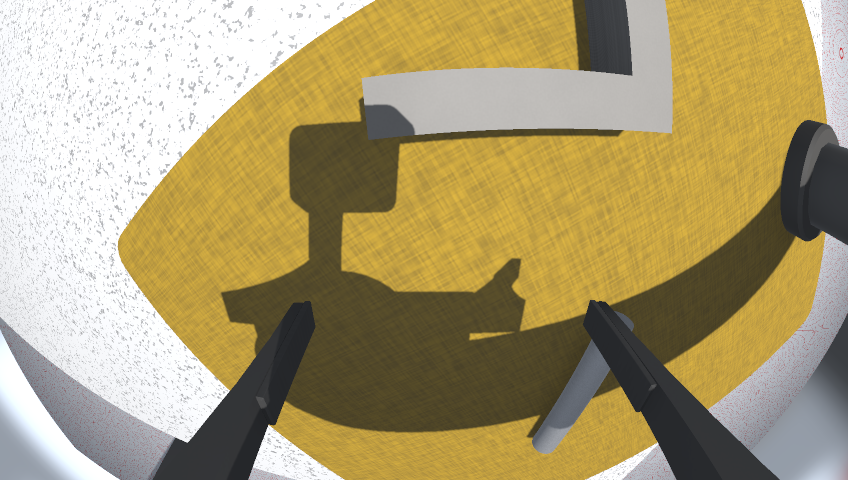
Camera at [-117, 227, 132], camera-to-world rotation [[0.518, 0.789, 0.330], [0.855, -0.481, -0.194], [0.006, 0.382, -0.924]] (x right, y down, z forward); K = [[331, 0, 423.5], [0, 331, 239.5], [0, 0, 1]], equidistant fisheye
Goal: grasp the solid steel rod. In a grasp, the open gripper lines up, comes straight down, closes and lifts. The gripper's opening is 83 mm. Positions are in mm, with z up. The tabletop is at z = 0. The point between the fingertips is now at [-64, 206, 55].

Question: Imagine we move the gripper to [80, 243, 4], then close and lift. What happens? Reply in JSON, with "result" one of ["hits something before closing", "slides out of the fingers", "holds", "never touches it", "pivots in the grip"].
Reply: {"result": "holds"}
